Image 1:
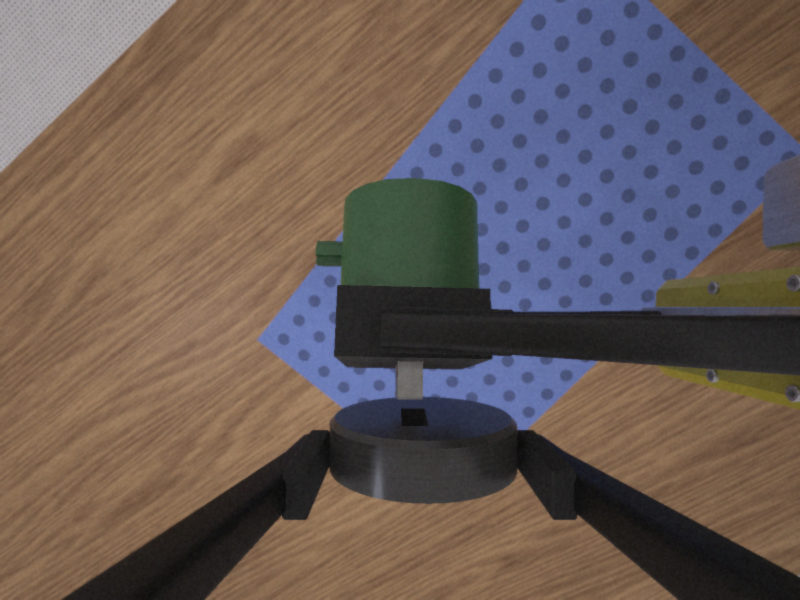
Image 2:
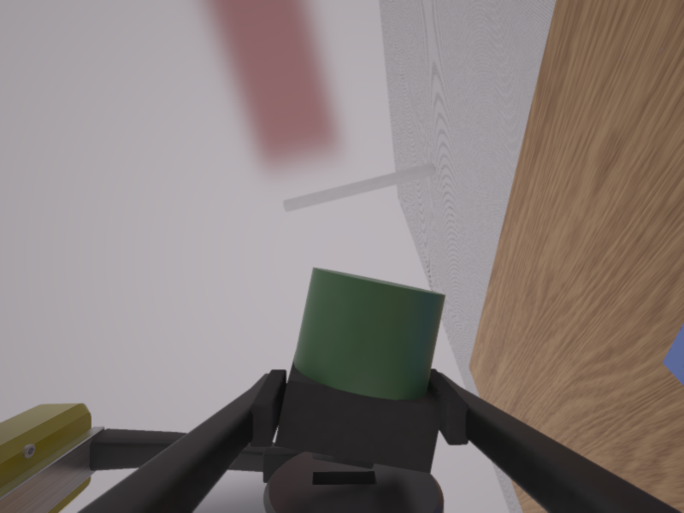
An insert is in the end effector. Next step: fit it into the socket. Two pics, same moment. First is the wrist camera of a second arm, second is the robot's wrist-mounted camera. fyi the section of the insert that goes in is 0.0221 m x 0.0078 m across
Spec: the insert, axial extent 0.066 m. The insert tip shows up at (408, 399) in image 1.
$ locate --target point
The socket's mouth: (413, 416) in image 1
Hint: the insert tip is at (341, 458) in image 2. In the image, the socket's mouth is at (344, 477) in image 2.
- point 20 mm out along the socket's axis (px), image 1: (413, 355)
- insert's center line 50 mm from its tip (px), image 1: (409, 252)
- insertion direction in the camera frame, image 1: [0.00, 1.00, -0.02]
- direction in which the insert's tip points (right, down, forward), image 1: [-0.01, 0.98, -0.22]
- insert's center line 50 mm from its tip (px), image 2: (369, 322)
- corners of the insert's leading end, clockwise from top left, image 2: (313, 448), (368, 458), (371, 469), (312, 458)
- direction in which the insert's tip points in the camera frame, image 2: [-0.20, 0.98, -0.02]
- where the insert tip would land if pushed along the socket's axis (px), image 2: (341, 474)
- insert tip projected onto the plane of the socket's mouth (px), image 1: (408, 417)
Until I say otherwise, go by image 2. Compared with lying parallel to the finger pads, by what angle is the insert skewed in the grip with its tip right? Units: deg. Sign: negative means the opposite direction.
-11.5
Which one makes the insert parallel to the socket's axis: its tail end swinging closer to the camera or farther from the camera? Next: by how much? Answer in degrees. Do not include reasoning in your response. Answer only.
farther, 0.6 degrees
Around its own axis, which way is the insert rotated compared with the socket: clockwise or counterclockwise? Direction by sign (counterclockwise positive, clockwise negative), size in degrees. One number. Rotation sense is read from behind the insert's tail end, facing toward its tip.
2.3
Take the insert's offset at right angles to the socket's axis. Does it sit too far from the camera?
Yes.
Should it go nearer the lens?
Yes
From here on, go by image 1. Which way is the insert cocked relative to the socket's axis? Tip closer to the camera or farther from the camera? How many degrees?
closer, 11.5 degrees
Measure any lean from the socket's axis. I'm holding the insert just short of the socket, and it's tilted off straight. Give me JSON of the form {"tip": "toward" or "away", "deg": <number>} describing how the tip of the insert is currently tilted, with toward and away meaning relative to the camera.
{"tip": "toward", "deg": 11.5}
